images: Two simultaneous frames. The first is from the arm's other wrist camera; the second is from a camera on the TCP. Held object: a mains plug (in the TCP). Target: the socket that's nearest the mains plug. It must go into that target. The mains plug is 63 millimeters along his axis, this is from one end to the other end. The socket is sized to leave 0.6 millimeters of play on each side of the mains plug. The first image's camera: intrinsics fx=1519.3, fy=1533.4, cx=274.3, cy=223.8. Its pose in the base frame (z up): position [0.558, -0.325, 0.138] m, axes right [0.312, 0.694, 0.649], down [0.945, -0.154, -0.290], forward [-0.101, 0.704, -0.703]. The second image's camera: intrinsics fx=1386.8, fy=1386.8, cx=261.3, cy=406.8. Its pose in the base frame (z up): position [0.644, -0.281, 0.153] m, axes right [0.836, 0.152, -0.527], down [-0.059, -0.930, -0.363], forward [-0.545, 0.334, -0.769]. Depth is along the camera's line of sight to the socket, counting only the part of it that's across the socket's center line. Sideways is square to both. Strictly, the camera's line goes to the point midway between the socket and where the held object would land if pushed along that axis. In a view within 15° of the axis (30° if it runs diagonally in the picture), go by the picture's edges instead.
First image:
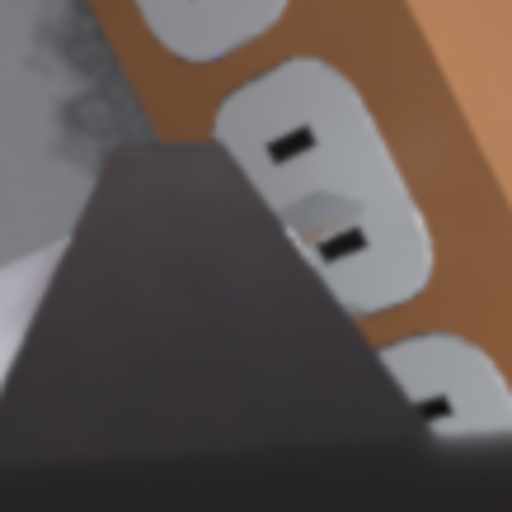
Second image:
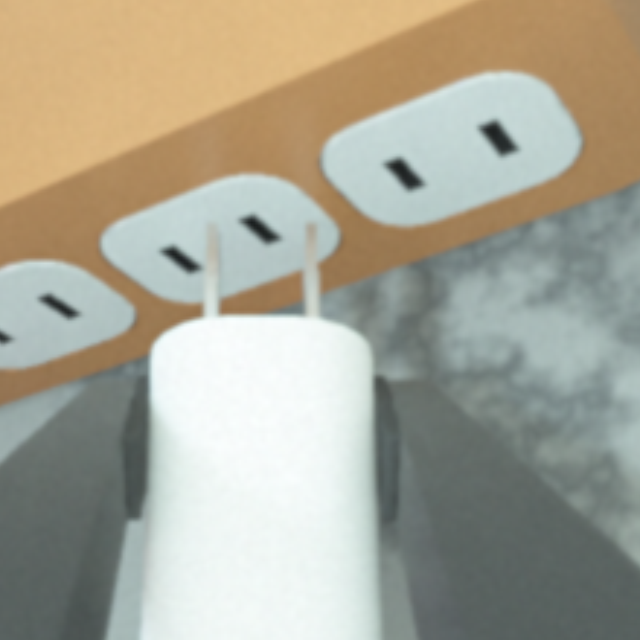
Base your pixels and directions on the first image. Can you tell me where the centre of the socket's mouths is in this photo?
(316, 195)

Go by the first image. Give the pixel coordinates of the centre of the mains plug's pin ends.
(343, 253)

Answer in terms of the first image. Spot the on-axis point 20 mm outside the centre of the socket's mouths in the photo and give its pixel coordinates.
(204, 262)

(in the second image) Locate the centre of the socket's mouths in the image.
(220, 245)

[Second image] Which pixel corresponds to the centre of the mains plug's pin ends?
(261, 233)

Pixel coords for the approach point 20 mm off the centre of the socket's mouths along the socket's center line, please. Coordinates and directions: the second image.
(224, 376)

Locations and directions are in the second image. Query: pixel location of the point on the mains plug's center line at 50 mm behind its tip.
(261, 602)

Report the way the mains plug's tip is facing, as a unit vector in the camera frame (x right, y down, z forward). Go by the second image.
[0.00, -0.91, 0.42]

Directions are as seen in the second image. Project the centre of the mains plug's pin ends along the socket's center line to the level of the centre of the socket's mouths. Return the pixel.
(261, 224)

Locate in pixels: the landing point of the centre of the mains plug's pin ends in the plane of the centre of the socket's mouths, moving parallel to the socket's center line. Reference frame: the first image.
(351, 248)

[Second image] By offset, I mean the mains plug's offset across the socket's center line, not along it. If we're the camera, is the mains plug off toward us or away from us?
toward us

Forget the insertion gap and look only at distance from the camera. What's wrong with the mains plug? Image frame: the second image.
Too close to the camera.

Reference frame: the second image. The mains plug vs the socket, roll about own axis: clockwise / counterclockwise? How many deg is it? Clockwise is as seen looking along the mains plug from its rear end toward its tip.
Clockwise, 32 deg

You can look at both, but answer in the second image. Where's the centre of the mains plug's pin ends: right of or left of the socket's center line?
Right
